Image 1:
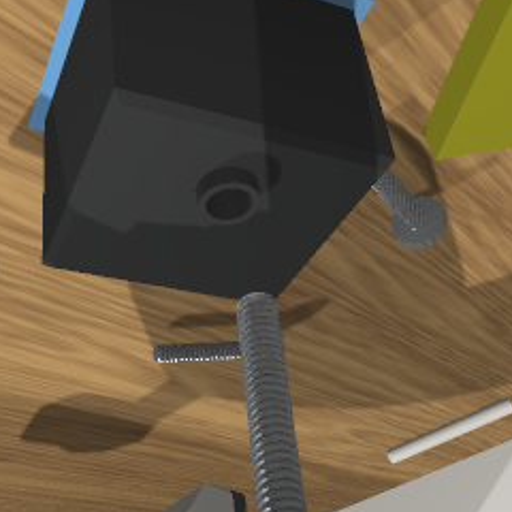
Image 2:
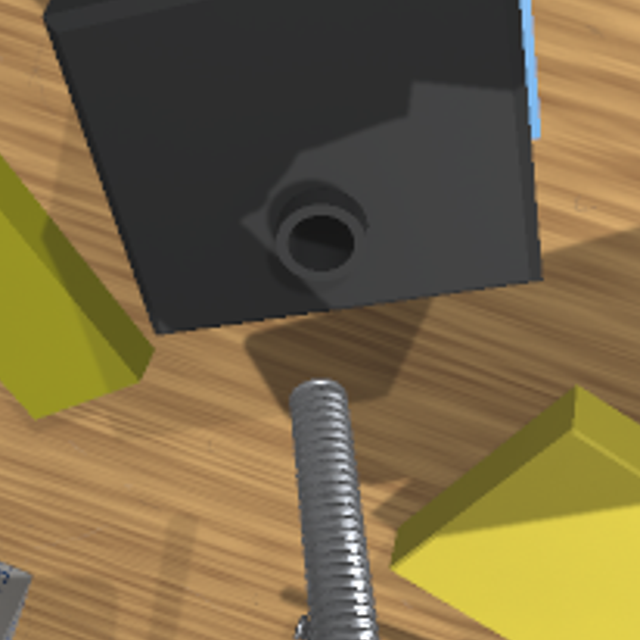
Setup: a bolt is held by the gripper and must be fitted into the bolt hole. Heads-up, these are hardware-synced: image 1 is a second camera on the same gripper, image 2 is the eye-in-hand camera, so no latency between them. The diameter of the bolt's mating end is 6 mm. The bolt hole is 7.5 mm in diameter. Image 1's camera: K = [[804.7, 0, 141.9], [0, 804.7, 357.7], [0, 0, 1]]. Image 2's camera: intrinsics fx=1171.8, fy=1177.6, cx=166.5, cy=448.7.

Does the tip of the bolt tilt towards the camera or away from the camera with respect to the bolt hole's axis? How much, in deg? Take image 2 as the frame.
6 degrees towards

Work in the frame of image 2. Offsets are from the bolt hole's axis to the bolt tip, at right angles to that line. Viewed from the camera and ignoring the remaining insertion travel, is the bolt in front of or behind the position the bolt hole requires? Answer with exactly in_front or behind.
behind

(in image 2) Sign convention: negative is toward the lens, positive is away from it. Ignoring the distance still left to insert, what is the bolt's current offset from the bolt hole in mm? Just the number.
3.5

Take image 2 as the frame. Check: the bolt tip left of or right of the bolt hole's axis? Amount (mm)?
0.8 mm right

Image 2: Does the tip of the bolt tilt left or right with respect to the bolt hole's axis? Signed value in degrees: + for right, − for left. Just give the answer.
-8

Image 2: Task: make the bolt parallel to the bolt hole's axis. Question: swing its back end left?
Yes
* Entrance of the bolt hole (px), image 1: (229, 204)
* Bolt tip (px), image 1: (256, 305)
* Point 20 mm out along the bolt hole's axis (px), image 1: (243, 306)
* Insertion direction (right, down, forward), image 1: [-0.05, -0.86, 0.51]
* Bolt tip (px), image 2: (317, 397)
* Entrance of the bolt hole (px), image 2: (321, 243)
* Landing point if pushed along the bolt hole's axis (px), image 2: (326, 270)
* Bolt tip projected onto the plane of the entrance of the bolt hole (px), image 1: (239, 189)

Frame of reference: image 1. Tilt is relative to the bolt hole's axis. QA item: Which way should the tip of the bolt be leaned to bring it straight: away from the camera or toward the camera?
The tip should be leaned 10° toward the camera.

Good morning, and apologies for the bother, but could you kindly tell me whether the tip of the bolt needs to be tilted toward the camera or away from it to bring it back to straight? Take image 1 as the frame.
Toward
